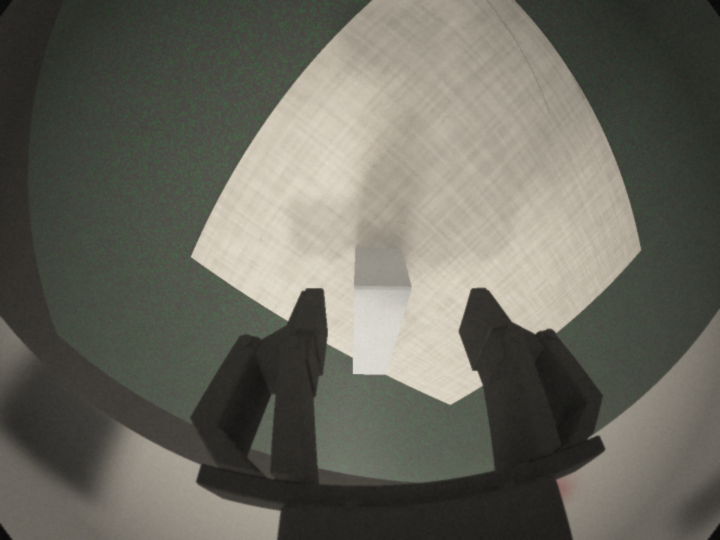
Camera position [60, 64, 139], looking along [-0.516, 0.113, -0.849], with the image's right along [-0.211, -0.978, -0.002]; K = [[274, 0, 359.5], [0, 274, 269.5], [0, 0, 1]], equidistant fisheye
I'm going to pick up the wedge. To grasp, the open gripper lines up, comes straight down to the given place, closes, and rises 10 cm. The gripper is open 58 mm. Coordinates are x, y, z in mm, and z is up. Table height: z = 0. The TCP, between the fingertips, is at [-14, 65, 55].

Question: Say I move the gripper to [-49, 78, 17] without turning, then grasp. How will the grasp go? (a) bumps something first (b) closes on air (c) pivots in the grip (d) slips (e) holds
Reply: e
